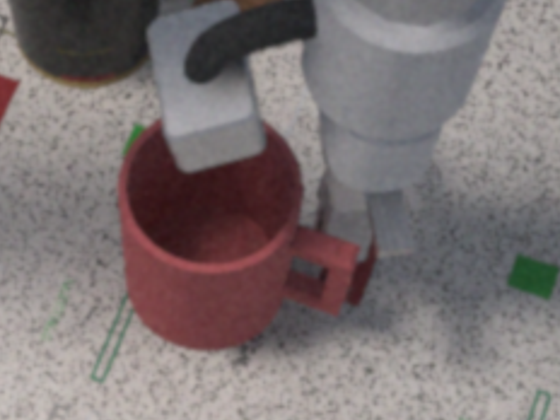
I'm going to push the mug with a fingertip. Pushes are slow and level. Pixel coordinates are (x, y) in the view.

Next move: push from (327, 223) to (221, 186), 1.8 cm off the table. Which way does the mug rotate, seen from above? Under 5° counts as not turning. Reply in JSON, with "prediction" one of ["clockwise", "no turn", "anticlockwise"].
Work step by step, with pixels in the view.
In the view, it goes mostly left.
The center of mass is at (220, 246). Projected to the push's height, it's at (219, 262).
The push's line passes above the center of mass.
Pushing left, above the center of mass, turns it counterclockwise.
Answer: {"prediction": "anticlockwise"}
